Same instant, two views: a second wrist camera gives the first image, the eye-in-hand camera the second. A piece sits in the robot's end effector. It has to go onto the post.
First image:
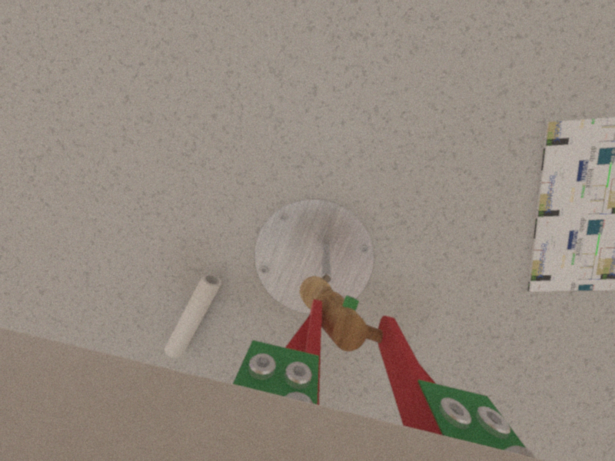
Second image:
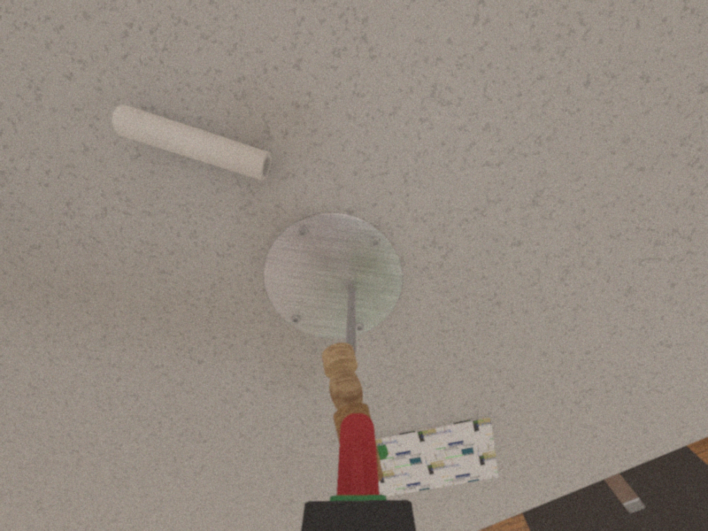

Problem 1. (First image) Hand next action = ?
Swing the piece's rear end 16° left and 11° to the far side, pivoting on its leading end. Move the piece 6.5 mm right and 5.0 mm to the near side. Then slide it straight on.
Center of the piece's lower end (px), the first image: (313, 290)
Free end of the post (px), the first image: (326, 278)
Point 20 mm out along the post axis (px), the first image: (326, 295)
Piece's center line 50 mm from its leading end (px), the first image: (348, 330)
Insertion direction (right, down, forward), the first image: [0.07, -0.18, 0.98]
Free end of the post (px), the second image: (350, 354)
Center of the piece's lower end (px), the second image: (337, 352)
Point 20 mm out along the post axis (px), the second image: (349, 386)
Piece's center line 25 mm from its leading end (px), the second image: (349, 403)
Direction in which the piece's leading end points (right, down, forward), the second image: [-0.24, -0.57, 0.78]
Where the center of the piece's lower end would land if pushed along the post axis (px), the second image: (338, 345)
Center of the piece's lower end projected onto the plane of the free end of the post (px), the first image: (314, 286)
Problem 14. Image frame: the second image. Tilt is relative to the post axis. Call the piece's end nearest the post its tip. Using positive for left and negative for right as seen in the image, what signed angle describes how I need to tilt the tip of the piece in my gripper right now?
-14°
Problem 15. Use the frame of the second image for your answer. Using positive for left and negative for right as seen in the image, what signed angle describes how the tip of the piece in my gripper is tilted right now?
14°
